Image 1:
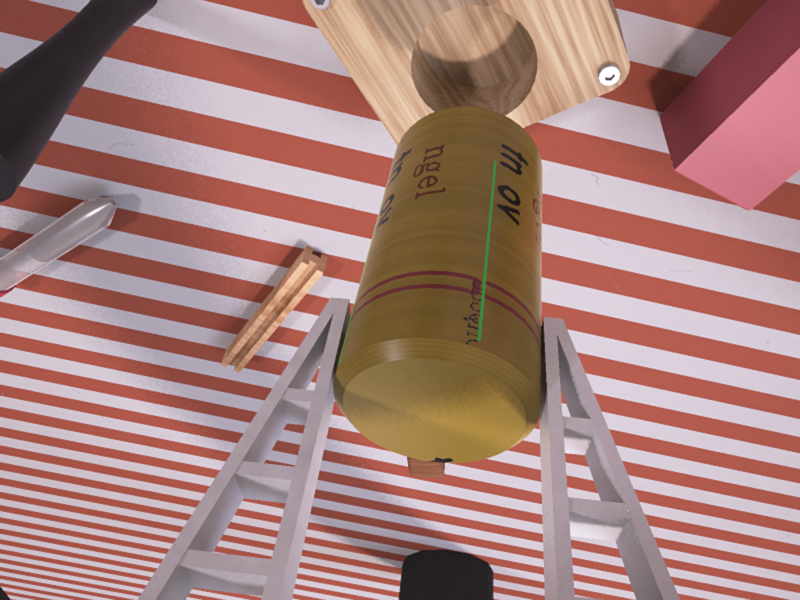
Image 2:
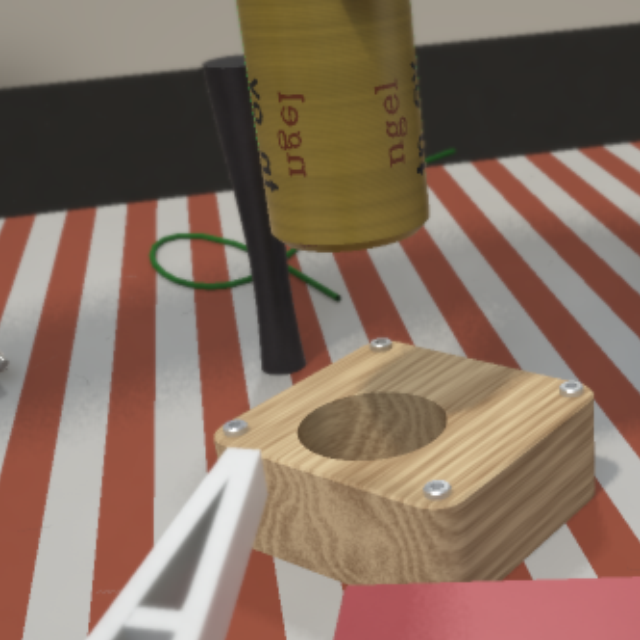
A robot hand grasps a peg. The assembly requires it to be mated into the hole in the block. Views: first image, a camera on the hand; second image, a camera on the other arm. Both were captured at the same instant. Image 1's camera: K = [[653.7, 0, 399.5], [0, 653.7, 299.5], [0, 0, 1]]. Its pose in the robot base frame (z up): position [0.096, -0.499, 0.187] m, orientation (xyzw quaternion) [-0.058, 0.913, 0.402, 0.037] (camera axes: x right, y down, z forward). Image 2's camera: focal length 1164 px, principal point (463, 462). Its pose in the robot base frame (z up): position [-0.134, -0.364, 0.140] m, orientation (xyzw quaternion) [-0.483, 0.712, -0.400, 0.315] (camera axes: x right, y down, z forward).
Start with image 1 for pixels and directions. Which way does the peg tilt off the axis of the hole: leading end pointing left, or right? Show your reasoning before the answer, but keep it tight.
Leading end at (467, 167)
50 mm back along its center line: (442, 346)
If it were straight, that would be at (453, 347)
The difference has a component of 11.2 px left
At about 6.09 px/mm, that's 11.2 / 6.09 = 1.8 mm
Its rear end leans asin(1.8 / 50) = 2° that way, so its leading end points right
Answer: Right
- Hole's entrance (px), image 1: (473, 68)
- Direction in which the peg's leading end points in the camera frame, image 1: [0.15, -0.73, 0.67]
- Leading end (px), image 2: (351, 231)
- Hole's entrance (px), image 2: (372, 424)
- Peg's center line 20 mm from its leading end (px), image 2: (339, 129)
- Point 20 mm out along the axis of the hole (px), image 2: (363, 339)
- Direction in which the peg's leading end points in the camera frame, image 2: [0.08, 0.89, 0.45]
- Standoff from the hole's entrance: 43.5 mm
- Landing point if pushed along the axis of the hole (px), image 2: (373, 425)
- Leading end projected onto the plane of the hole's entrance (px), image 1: (474, 68)
